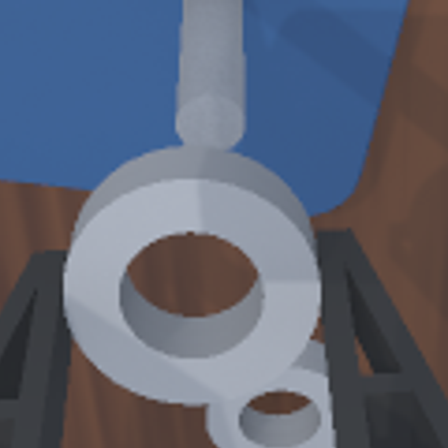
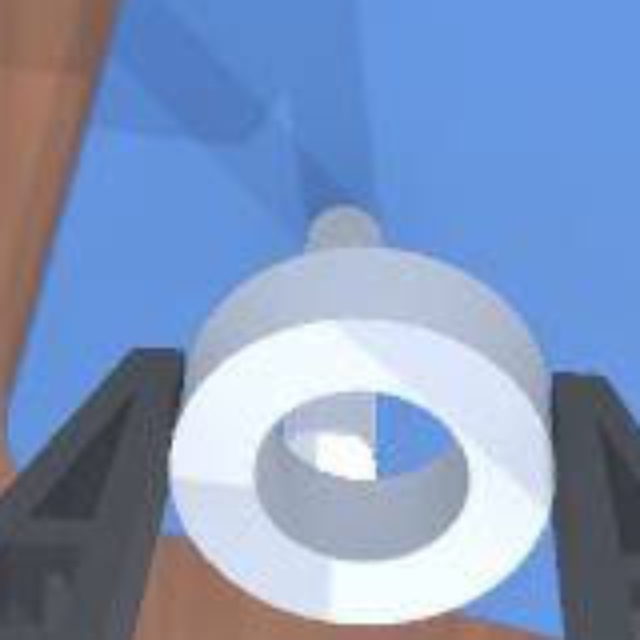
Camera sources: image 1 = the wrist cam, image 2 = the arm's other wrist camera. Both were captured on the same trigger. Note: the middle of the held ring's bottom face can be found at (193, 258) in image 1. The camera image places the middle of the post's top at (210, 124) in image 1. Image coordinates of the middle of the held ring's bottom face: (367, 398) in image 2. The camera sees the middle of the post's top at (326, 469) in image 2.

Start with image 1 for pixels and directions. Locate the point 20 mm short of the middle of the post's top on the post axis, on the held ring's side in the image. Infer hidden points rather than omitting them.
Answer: (208, 214)
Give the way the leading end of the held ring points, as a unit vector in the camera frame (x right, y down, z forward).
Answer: [-0.01, -0.56, 0.83]
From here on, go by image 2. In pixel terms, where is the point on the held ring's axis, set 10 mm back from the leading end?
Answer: (361, 475)
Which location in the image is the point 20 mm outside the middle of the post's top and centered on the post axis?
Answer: (317, 591)
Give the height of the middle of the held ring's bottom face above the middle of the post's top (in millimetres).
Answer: 10.8 mm
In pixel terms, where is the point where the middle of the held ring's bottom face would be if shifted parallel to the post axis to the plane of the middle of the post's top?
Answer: (369, 342)
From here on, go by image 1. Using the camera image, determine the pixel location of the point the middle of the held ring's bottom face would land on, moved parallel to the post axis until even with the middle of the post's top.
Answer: (194, 209)
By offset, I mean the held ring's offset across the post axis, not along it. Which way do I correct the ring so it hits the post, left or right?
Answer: right
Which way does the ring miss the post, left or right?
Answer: left
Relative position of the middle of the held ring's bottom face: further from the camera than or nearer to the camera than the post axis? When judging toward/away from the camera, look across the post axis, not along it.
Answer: Further
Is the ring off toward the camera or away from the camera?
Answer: away from the camera
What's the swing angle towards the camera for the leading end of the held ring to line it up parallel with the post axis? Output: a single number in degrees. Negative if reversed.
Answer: +10
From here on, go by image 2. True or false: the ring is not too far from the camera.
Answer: True
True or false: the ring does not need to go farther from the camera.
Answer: False
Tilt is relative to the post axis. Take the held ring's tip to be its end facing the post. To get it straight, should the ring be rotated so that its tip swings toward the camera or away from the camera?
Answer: Away from the camera
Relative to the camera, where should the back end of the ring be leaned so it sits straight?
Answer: Toward the camera
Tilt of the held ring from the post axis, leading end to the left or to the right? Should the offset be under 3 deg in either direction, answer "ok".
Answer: ok
